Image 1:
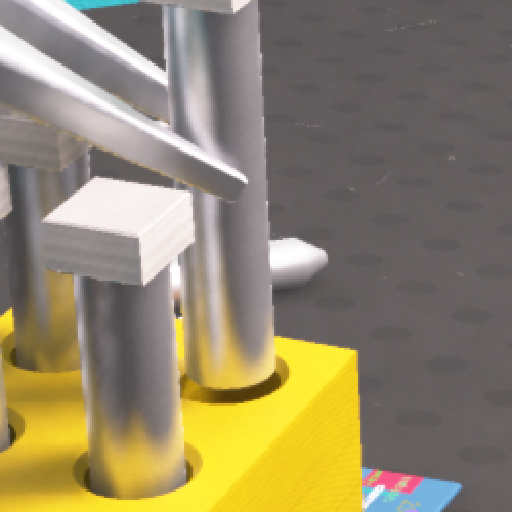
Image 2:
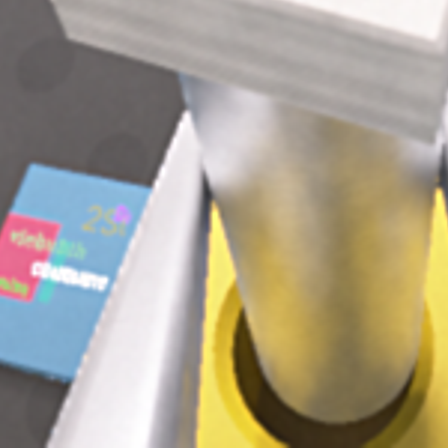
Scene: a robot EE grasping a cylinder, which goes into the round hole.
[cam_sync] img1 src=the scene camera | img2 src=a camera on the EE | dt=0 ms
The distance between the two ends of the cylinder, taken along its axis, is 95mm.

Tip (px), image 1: (230, 372)
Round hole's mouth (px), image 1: (228, 375)
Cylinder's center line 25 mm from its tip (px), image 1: (224, 263)
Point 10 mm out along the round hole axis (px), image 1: (225, 332)
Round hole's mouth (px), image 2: (323, 342)
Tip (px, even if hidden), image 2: (337, 330)
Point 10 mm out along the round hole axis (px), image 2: (320, 318)
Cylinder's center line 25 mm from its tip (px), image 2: (332, 259)
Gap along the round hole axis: 1.5 mm
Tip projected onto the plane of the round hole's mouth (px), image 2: (338, 334)
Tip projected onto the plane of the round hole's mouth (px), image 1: (231, 378)
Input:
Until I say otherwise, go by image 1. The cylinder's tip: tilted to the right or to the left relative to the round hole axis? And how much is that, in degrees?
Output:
0°
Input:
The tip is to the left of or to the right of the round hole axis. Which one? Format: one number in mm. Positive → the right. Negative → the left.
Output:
0.5
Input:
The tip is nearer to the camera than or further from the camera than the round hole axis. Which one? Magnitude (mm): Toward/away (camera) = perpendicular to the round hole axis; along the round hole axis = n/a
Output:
1.8 mm nearer
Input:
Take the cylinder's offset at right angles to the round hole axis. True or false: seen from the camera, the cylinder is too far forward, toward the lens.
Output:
True
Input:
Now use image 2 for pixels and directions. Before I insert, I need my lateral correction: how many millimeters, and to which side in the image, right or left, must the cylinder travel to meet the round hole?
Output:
1.6 mm, left
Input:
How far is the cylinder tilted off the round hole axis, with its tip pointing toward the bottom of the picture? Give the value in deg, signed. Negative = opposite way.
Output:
0
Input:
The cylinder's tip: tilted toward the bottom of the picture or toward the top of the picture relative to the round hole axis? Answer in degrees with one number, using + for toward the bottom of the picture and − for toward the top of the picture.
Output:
0
